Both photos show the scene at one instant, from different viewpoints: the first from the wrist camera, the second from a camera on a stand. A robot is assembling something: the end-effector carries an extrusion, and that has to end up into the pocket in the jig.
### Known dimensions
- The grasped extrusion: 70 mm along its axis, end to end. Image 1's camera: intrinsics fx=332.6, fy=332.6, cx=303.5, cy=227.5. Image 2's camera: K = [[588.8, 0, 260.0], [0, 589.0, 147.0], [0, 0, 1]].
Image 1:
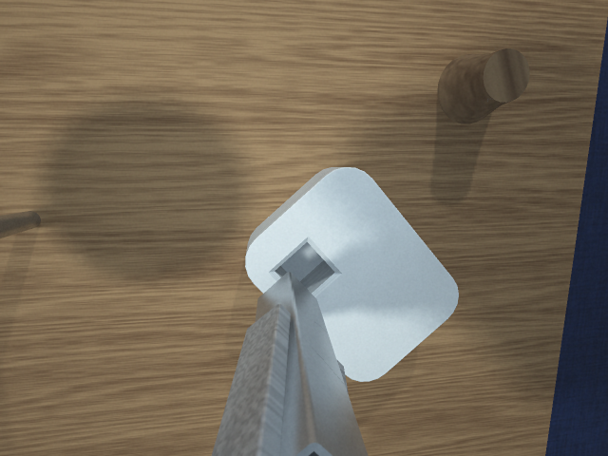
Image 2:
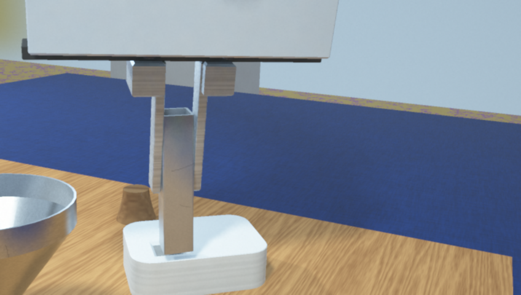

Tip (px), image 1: (287, 300)
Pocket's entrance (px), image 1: (305, 273)
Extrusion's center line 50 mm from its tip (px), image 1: (298, 402)
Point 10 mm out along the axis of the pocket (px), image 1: (310, 282)
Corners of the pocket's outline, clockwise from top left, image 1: (274, 272), (307, 242), (336, 273), (303, 302)
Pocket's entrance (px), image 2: (169, 247)
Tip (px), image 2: (176, 246)
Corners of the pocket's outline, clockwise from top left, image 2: (152, 242), (181, 240), (187, 252), (157, 255)
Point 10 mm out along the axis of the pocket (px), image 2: (169, 229)
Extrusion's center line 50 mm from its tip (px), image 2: (175, 152)
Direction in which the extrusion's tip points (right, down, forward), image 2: [-0.04, 0.96, 0.29]
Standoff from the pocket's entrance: 0.5 cm
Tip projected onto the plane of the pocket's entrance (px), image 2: (176, 255)
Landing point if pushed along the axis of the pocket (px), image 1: (286, 295)

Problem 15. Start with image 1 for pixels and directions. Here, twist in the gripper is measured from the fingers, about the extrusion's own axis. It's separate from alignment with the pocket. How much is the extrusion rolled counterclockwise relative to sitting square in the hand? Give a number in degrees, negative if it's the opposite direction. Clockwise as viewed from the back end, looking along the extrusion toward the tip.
0.0

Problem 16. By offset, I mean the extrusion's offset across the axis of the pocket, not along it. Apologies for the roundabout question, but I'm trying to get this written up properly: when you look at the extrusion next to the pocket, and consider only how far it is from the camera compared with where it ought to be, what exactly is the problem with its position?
It's too far from the camera

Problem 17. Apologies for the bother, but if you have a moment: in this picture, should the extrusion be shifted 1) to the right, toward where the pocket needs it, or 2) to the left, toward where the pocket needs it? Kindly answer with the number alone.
1

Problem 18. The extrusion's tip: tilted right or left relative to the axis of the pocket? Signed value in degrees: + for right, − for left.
+2.2
